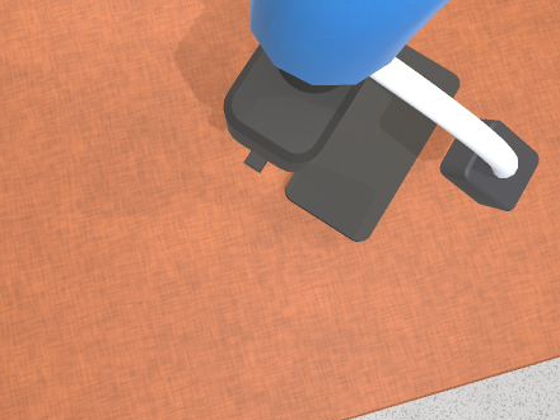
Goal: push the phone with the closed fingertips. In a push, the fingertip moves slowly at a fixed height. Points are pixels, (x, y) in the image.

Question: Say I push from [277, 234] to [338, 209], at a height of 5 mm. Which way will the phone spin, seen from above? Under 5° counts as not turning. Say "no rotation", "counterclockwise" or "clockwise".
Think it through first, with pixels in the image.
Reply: In the image, it goes mostly right.
The center of mass is at [373, 136].
The push's line passes below the center of mass.
Pushing right, below the center of mass, turns it counterclockwise.
Answer: counterclockwise
